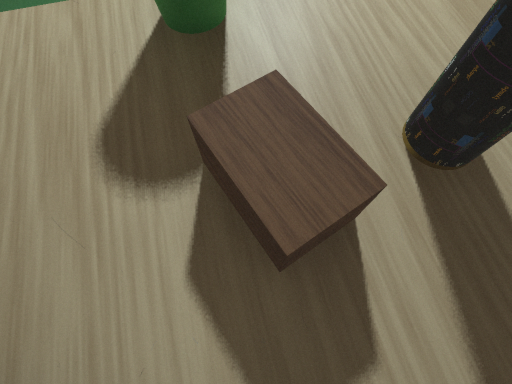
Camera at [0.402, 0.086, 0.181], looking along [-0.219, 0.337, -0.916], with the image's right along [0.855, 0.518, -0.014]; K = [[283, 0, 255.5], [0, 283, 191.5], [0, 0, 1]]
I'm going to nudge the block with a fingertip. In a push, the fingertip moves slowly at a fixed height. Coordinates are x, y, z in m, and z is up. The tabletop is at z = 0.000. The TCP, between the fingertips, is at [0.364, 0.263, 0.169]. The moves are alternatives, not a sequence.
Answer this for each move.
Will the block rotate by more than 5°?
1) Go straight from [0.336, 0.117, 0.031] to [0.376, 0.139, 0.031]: Yes
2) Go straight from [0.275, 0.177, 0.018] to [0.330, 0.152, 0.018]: Yes
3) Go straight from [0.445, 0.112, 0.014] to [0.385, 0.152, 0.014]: No
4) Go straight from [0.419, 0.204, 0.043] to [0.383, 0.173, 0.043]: No
